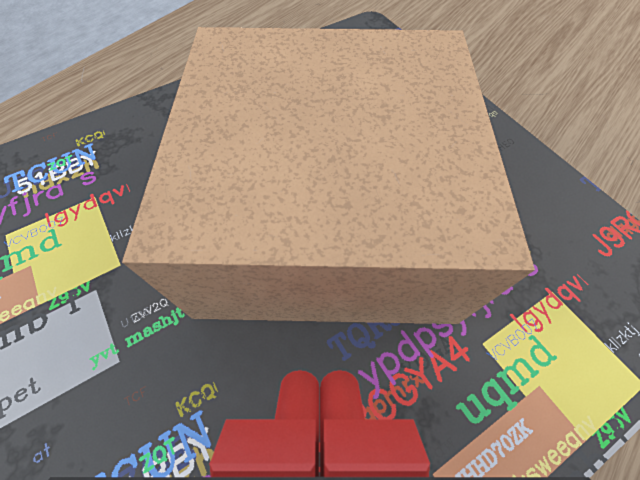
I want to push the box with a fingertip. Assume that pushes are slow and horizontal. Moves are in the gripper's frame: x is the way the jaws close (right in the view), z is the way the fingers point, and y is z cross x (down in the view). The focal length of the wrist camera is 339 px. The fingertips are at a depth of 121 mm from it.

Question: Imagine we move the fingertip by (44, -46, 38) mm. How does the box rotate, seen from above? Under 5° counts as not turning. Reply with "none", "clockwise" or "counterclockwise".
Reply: counterclockwise
